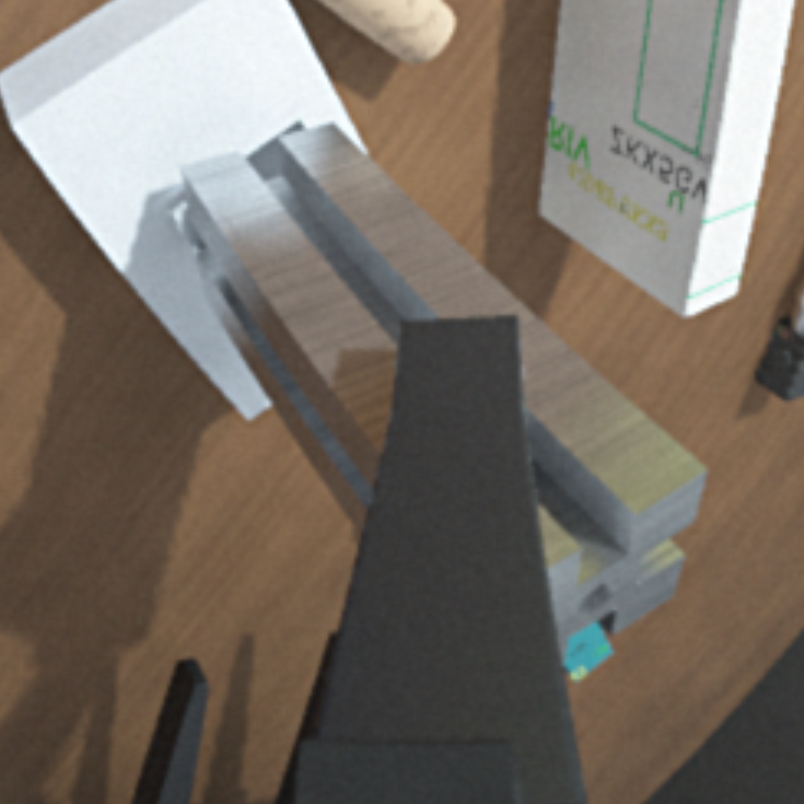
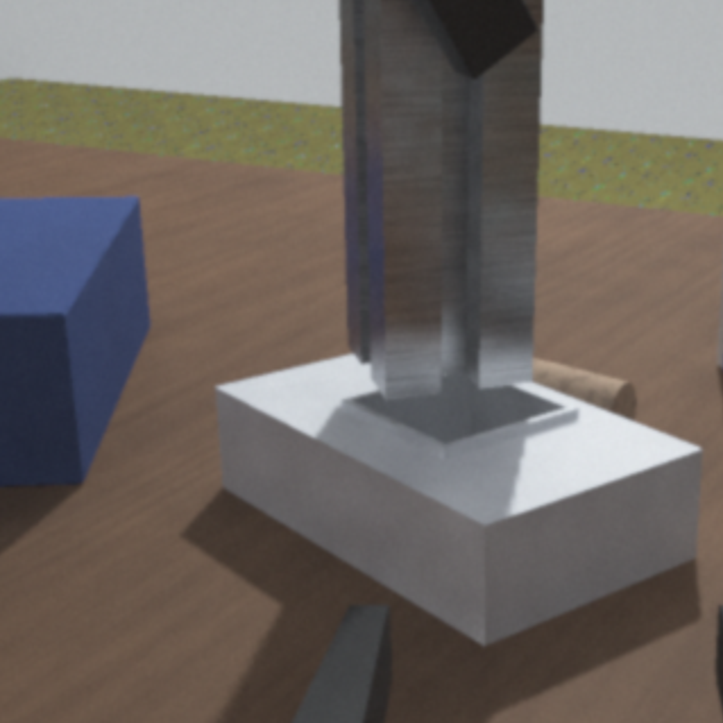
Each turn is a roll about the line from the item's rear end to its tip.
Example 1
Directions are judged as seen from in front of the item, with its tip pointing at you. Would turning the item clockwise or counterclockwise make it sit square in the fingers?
Clockwise

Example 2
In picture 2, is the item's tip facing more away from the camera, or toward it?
Away
